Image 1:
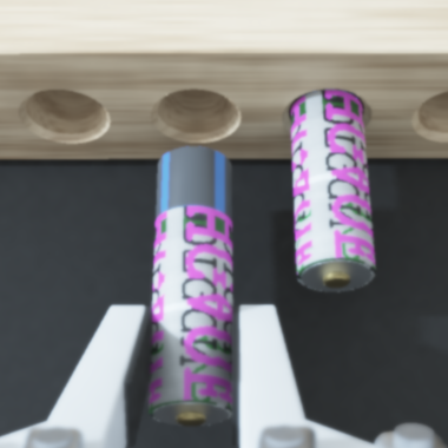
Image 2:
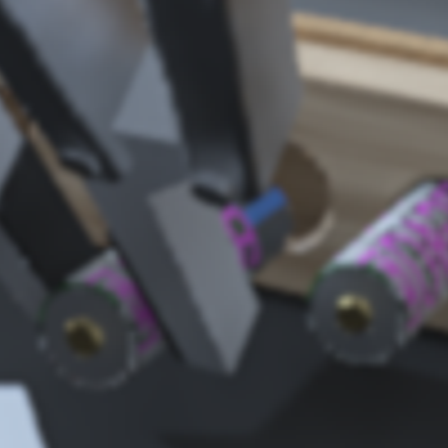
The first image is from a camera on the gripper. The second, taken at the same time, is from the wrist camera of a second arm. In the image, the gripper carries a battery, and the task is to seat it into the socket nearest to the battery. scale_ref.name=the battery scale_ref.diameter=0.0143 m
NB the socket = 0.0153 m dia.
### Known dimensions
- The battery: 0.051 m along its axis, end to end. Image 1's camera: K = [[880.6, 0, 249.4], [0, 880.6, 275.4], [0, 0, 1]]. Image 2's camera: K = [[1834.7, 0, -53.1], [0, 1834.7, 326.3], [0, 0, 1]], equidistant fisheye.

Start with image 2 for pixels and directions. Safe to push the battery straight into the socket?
Yes. It's lined up and straight, so push it straight in.
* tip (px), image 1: (194, 166)
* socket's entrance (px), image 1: (195, 117)
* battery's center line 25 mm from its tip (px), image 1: (193, 282)
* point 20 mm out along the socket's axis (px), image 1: (194, 203)
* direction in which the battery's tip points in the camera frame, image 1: [-0.01, -0.90, 0.44]
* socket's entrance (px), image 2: (279, 195)
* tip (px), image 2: (248, 218)
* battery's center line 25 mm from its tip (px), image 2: (174, 272)
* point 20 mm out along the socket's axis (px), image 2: (225, 235)
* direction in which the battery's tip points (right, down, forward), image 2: [0.54, -0.34, 0.77]
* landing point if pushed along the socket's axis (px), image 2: (279, 196)
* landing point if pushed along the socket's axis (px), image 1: (195, 117)
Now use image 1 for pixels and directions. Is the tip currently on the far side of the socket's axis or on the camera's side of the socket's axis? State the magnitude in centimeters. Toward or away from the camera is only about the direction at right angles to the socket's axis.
0.01 cm to the far side
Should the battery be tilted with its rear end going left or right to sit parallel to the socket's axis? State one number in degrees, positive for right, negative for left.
0
